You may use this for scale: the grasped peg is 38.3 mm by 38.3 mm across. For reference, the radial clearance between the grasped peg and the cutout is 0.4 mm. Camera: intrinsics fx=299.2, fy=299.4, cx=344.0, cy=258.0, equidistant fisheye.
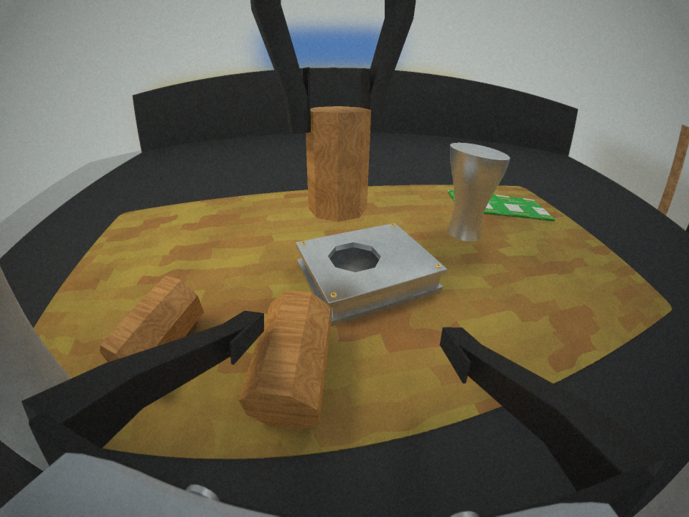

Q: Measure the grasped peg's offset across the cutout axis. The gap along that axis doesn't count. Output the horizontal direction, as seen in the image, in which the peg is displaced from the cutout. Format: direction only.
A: left
